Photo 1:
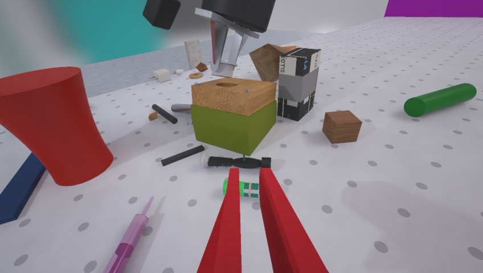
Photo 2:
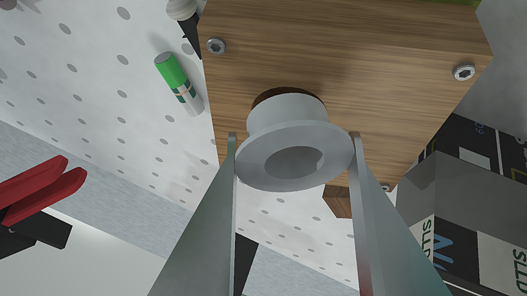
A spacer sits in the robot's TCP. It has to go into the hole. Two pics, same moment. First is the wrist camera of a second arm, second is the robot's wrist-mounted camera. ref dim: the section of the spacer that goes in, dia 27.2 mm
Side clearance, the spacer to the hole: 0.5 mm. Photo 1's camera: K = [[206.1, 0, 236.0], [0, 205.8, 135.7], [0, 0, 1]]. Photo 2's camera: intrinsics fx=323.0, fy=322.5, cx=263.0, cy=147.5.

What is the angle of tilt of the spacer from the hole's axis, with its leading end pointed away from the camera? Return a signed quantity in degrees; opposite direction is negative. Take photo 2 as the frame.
+0.5

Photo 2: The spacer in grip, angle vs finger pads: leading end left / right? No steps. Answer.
Left

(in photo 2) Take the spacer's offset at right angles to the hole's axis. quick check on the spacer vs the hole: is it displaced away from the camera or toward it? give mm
toward the camera, 7 mm

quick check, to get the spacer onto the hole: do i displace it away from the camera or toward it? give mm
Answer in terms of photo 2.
away from the camera, 7 mm

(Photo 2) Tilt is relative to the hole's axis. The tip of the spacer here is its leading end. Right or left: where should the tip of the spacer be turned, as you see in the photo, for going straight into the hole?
right

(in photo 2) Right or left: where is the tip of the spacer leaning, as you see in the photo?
left

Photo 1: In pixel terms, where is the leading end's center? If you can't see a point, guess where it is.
(221, 76)

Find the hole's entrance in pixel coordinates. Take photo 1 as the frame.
(226, 84)

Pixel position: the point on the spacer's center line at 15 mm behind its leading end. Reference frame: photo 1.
(223, 64)

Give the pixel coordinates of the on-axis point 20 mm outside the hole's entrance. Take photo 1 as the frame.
(226, 68)

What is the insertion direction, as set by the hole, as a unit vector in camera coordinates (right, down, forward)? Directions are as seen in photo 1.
[-0.02, 0.91, 0.42]

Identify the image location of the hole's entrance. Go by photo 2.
(288, 114)

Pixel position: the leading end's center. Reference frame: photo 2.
(286, 122)

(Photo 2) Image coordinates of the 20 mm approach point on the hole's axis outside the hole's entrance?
(283, 159)

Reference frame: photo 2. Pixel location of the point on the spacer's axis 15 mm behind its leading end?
(293, 159)

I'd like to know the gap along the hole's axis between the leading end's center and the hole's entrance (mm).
10 mm

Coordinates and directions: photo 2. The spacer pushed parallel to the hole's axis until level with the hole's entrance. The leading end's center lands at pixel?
(289, 101)

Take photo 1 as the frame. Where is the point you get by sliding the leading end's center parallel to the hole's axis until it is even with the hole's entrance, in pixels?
(221, 84)

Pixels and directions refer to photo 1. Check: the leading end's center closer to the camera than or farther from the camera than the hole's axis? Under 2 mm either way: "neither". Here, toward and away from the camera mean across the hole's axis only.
Farther
